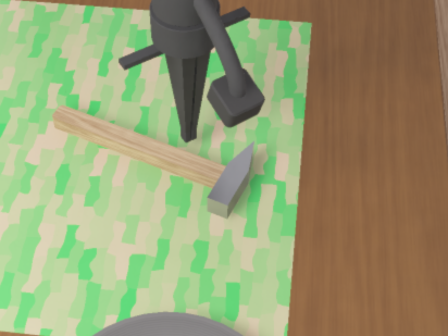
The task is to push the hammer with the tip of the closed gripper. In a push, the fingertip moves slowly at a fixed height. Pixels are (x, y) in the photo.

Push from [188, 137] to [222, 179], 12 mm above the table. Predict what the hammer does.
It slides, and turns counterclockwise by about 20° (seen from above).
